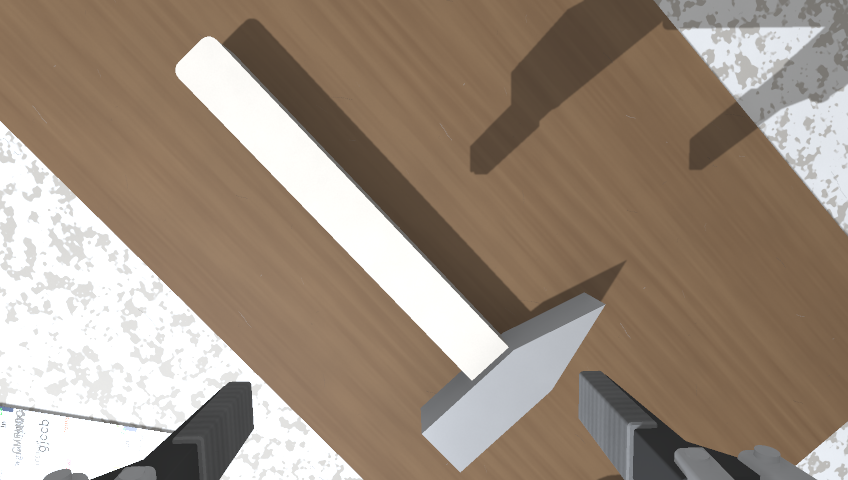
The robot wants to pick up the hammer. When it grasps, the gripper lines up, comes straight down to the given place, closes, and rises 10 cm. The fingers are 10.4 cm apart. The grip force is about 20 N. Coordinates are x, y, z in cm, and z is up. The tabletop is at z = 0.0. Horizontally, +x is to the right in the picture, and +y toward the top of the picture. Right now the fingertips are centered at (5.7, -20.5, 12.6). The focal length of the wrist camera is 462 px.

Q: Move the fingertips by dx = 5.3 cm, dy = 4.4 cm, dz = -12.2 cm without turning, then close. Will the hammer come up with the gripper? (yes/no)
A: no

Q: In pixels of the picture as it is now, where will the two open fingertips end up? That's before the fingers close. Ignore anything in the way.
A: (416, 233) and (596, 229)

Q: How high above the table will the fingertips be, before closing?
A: 0.5 cm

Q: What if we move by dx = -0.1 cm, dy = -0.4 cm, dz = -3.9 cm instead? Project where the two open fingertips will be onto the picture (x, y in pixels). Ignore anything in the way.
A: (285, 371) and (542, 364)

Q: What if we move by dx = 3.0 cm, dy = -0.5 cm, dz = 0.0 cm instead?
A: (346, 418) and (668, 407)
